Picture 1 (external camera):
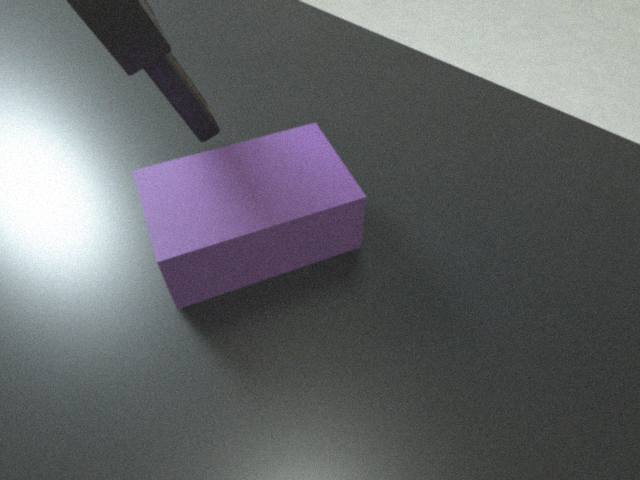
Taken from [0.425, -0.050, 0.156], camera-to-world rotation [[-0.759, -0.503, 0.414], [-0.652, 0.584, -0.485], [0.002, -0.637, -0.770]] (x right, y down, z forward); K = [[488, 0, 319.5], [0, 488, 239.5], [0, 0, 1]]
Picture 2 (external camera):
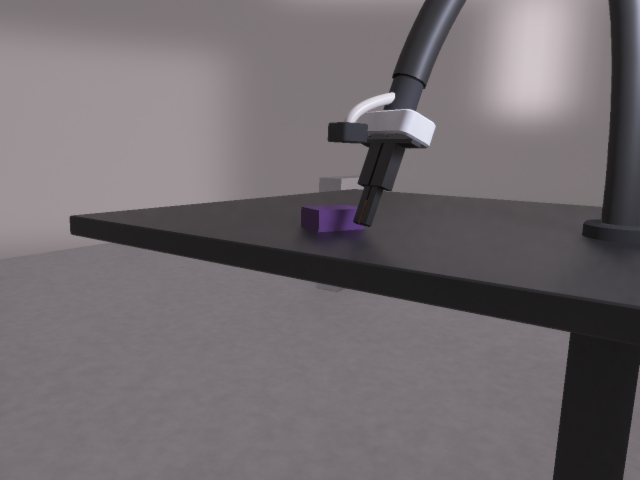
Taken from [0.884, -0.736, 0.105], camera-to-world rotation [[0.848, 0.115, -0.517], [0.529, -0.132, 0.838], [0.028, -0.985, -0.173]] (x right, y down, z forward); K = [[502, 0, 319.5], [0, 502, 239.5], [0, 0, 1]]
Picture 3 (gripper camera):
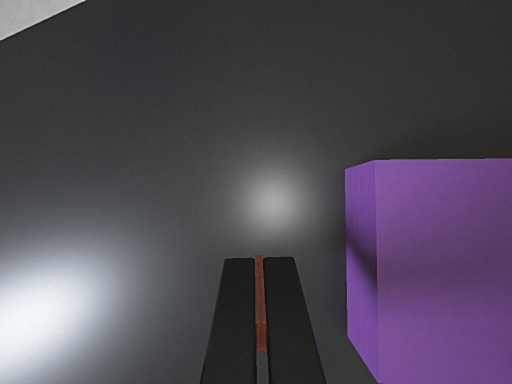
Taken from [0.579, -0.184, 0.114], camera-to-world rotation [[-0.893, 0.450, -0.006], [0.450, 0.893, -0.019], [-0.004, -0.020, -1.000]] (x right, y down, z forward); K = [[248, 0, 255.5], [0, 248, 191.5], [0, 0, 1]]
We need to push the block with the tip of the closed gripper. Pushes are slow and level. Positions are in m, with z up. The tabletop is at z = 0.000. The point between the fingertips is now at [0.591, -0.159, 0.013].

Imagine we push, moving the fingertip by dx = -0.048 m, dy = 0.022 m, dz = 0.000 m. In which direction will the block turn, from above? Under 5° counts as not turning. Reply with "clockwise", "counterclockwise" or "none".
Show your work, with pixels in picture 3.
The push goes from [259, 266] to [389, 260].
In picture 3, it goes mostly right.
The center of mass is at [419, 259].
The push's line passes through the center of mass.
Pushing right, through the center of mass, slides it with almost no turn.
Answer: none
